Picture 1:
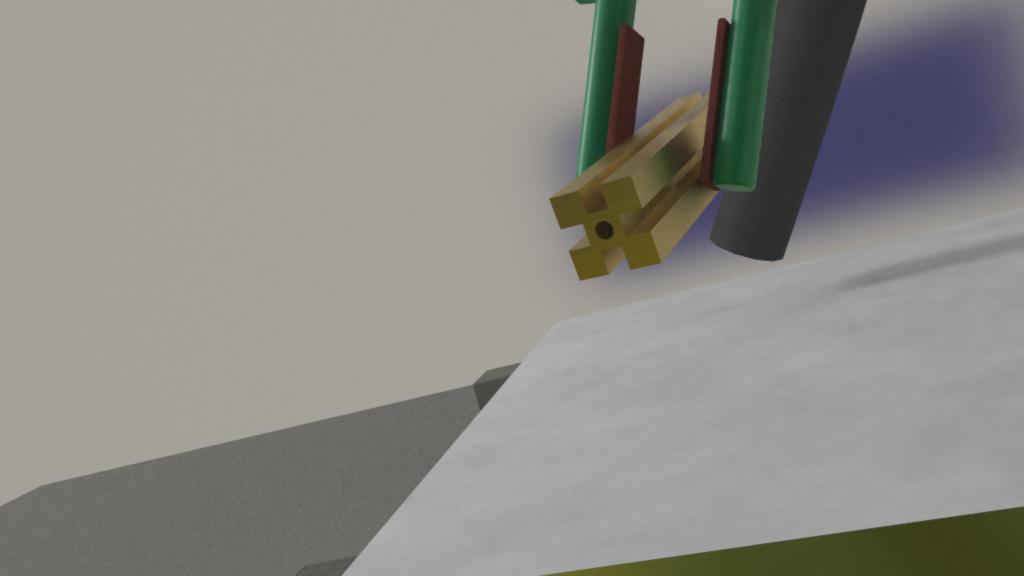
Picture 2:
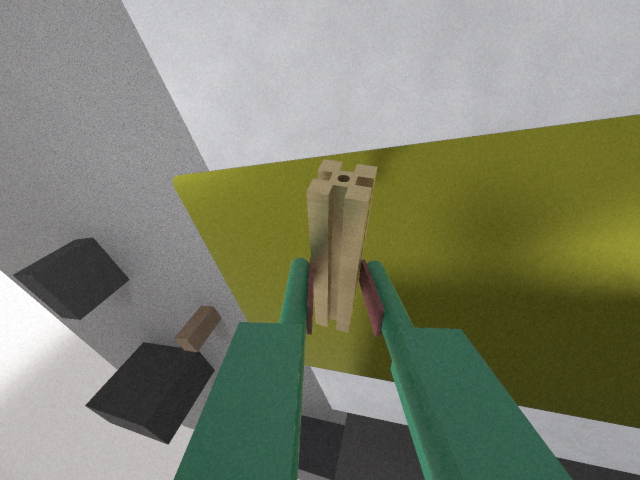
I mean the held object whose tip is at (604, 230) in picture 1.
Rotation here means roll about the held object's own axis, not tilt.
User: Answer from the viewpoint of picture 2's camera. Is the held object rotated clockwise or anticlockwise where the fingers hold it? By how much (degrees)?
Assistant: Clockwise, 16°
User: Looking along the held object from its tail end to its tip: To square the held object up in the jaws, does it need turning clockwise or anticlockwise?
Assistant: Anticlockwise
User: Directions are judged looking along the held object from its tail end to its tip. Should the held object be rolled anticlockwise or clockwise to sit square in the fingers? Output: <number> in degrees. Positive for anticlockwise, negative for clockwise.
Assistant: 16
